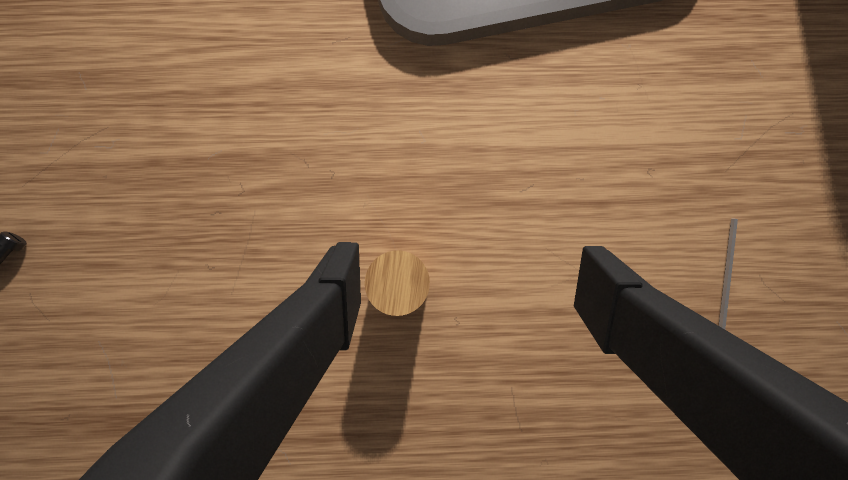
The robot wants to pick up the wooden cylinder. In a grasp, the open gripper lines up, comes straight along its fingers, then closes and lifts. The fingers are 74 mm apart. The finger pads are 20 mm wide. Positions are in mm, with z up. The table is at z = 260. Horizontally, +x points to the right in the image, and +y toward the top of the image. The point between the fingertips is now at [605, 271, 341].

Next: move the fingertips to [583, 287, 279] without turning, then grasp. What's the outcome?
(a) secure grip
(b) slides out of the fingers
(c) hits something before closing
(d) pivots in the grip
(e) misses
a

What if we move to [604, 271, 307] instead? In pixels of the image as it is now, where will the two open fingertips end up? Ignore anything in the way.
[366, 280] and [543, 283]

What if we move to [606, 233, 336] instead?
[360, 387] and [579, 389]

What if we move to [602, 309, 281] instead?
[372, 205] and [523, 208]

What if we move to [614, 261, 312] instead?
[390, 302] and [573, 305]
